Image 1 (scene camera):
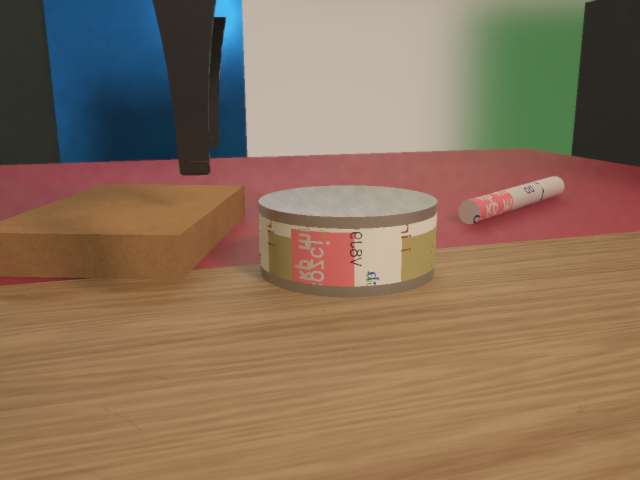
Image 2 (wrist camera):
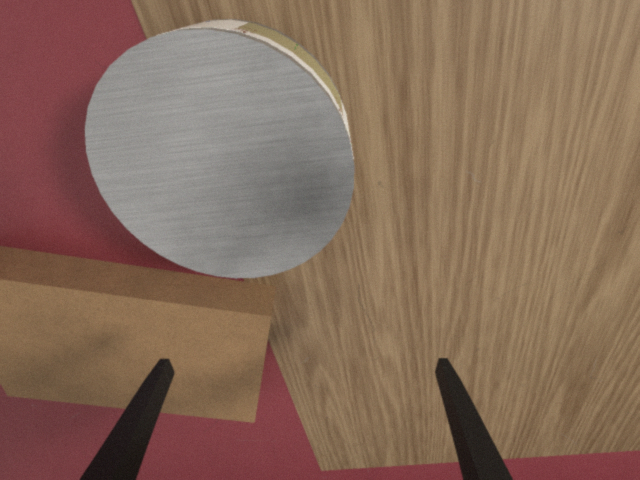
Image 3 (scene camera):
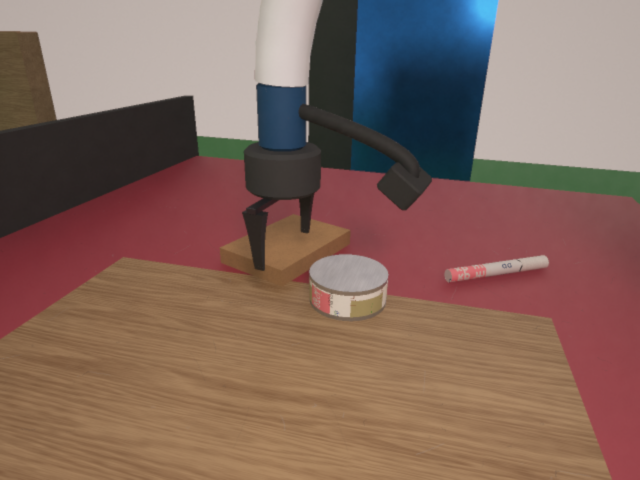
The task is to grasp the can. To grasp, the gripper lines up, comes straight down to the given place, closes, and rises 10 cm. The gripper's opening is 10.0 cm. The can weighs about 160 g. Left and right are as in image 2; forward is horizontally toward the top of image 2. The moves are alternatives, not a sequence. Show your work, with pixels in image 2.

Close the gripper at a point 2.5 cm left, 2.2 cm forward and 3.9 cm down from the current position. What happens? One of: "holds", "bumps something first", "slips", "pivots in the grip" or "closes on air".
Open fingertips: [133, 254] and [363, 252]
Their height above the table: 1.9 cm
Way in: clear.
The fingers overlap it by 1.6 cm from their tips.
They meet a corner or a slope.
That's too steep for friction to hold.
Answer: slips

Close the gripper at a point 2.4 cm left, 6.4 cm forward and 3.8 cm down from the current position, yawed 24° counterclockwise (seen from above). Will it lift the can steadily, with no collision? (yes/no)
Open fingertips: [129, 213] and [367, 101]
Their height above the table: 2.1 cm
Way in: clear.
The fingers overlap it by 1.4 cm from their tips.
Width at the pads: 8.4 cm
Once gripped, the pads press on it head-on.
Weight: about 160 g
Center of mass: [234, 158], 0.1 cm horizontally from the middle of where it's gripped
The pads can hold that.
Answer: yes

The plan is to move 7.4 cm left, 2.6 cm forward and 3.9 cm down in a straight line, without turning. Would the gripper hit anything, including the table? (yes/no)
Path of the gripper's tip: [303, 364] to [131, 246]
Height above the table: 5.8 cm to 1.9 cm
After 6.8 cm, a finger hits the can at [283, 271].
Answer: yes

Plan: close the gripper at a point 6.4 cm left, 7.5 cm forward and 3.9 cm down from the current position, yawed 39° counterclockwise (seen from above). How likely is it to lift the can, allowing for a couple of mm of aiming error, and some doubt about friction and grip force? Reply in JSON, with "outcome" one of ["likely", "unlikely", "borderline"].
Open fingertips: [47, 211] and [210, 23]
Their height above the table: 1.9 cm
Way in: a finger hits the can at [195, 29].
Answer: {"outcome": "unlikely"}

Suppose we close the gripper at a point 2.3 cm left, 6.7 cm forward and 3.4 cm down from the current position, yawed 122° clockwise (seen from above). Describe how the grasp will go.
Open fingertips: [188, 257] and [308, 13]
Their height above the table: 2.5 cm
Way in: clear.
The fingers overlap it by 1.0 cm from their tips.
Width at the pads: 8.4 cm
Once gripped, the pads press on it head-on.
Weight: about 160 g
Center of mass: [234, 158], 0.2 cm horizontally from the middle of where it's gripped
The pads can hold that.
Answer: It's held firmly, and lifts cleanly.

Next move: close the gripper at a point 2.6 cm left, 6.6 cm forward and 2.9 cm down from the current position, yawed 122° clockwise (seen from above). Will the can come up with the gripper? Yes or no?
Open fingertips: [179, 267] and [297, 21]
Their height above the table: 2.9 cm
Way in: clear.
The fingers overlap it by 0.6 cm from their tips.
Width at the pads: 8.4 cm
Once gripped, the pads press on it head-on.
Weight: about 160 g
Center of mass: [234, 158], 0.2 cm horizontally from the middle of where it's gripped
The pads can hold that.
Answer: Yes
